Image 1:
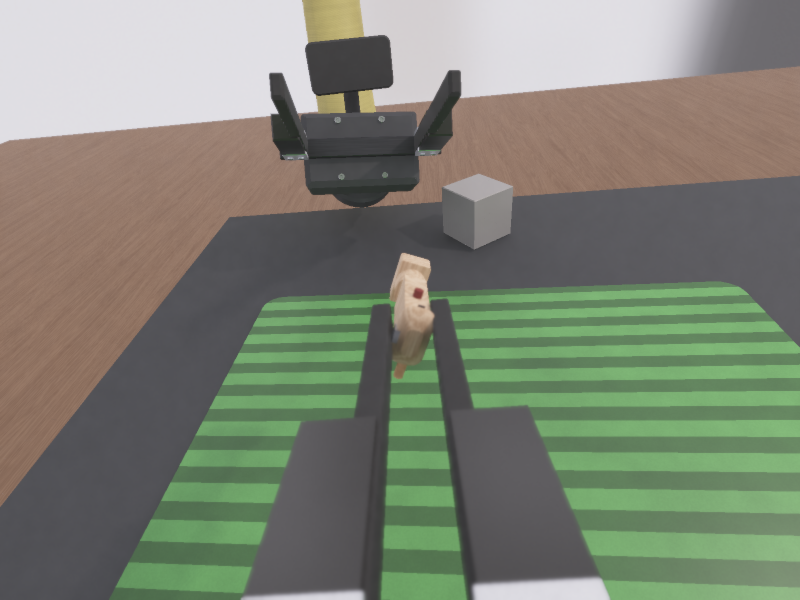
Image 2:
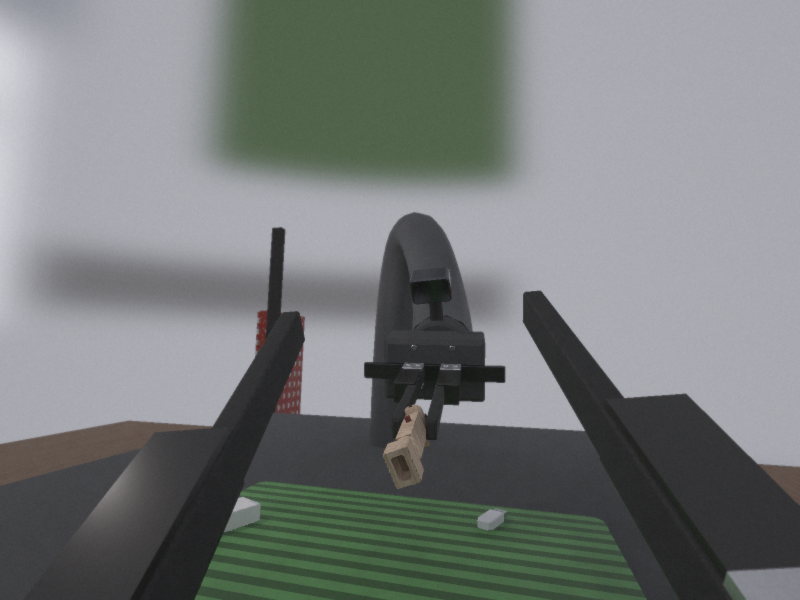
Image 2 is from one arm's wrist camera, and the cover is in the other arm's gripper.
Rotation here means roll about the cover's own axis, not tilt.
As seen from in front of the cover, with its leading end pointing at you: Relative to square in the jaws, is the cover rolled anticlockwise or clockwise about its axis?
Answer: anticlockwise
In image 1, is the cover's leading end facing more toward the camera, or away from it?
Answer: away
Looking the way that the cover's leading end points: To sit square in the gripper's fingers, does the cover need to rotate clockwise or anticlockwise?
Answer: anticlockwise
